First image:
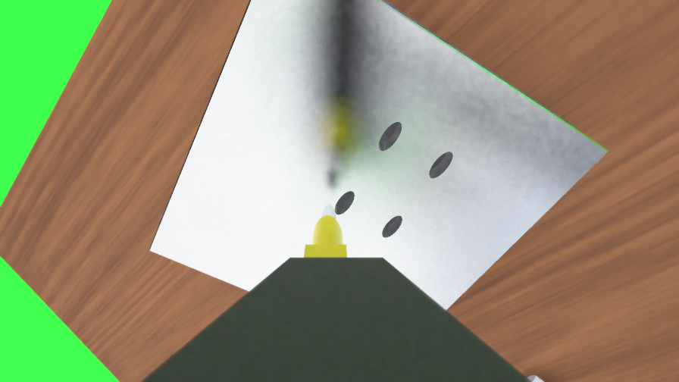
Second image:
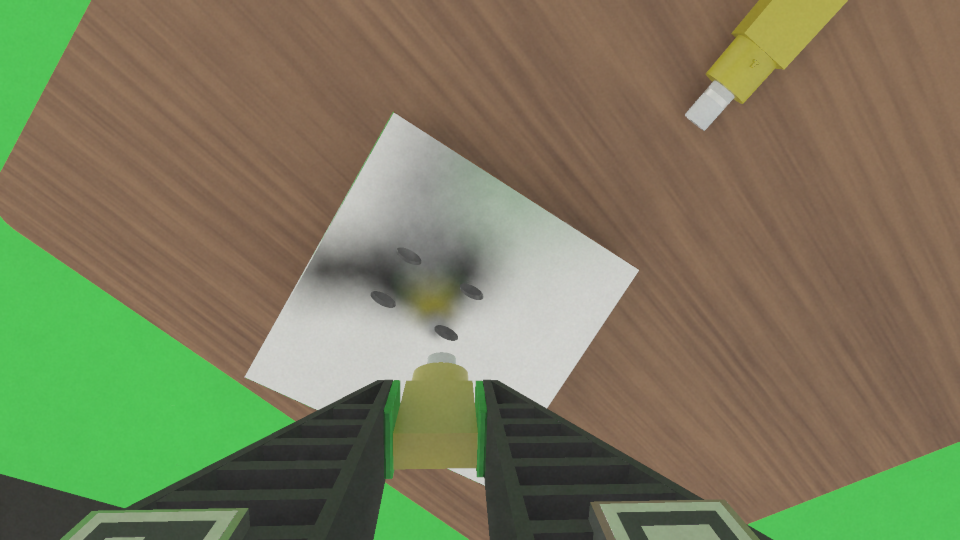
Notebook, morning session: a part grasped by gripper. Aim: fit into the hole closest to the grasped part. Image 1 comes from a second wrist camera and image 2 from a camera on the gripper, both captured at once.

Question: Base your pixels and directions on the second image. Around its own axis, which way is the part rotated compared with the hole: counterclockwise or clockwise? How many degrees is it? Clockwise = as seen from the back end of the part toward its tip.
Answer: 30° counterclockwise

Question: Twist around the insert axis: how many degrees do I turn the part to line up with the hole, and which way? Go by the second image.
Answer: 30°, clockwise
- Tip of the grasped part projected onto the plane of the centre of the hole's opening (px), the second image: [440, 344]

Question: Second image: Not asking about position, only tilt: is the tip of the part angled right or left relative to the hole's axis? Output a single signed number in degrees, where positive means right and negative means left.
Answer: 4

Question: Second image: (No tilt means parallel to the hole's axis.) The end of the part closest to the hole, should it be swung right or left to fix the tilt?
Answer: It should be swung left.

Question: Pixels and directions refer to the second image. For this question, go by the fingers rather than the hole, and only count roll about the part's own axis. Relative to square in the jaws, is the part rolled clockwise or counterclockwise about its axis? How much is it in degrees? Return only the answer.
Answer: 0°

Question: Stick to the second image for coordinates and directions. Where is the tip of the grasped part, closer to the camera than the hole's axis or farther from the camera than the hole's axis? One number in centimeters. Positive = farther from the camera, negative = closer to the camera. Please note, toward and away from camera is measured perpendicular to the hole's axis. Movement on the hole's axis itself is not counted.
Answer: 0.41

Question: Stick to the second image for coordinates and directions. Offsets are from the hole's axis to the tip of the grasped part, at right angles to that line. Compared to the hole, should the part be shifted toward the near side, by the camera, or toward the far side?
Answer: Toward the near side, 4.1 mm.
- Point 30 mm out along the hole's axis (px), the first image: [344, 269]
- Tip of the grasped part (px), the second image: [441, 357]
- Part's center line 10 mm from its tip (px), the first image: [328, 238]
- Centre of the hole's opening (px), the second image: [446, 333]

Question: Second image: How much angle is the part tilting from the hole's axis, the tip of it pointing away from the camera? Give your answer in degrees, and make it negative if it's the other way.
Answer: 2

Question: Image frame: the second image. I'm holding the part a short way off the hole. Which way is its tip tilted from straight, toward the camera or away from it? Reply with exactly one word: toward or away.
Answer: away
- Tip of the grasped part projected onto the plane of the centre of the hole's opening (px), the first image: [330, 197]

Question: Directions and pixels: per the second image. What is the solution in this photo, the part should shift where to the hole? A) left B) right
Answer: B
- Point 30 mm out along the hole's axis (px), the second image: [451, 369]
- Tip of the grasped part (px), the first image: [328, 218]
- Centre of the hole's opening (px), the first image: [344, 203]

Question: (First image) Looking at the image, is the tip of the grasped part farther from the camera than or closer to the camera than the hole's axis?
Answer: Closer

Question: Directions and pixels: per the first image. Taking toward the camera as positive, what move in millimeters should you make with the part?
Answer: -1.8 mm
